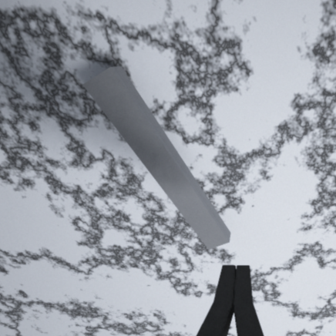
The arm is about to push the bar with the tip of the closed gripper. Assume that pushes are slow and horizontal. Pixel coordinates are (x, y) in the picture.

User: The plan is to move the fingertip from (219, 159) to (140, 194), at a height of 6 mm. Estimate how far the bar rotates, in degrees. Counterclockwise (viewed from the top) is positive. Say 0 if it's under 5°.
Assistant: -27
